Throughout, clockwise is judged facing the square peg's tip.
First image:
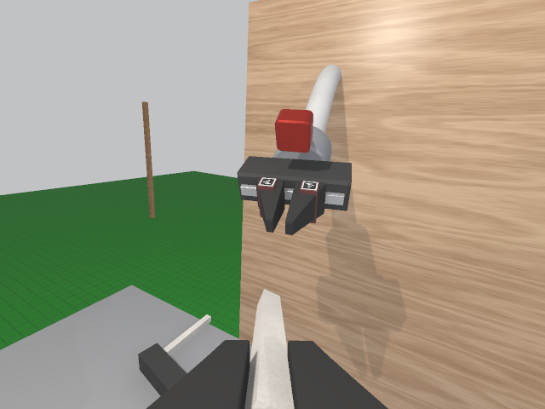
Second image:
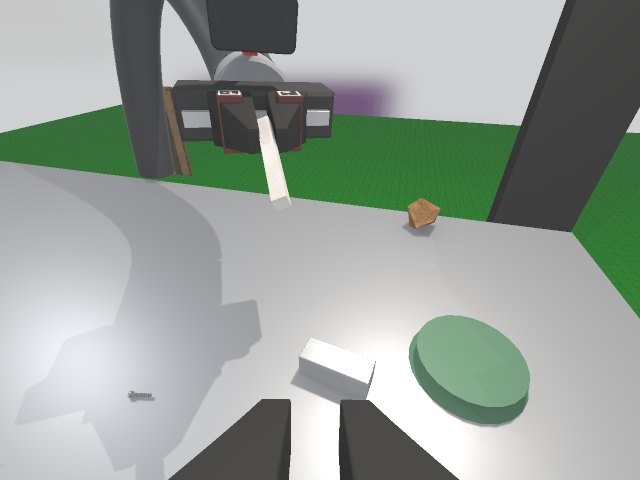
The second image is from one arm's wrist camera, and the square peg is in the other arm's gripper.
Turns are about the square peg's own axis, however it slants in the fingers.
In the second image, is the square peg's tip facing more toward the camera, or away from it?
toward

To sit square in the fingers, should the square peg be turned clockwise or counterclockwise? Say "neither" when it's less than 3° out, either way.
clockwise

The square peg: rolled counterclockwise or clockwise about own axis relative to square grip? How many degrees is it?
counterclockwise, 22.3°

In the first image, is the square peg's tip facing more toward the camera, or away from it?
away
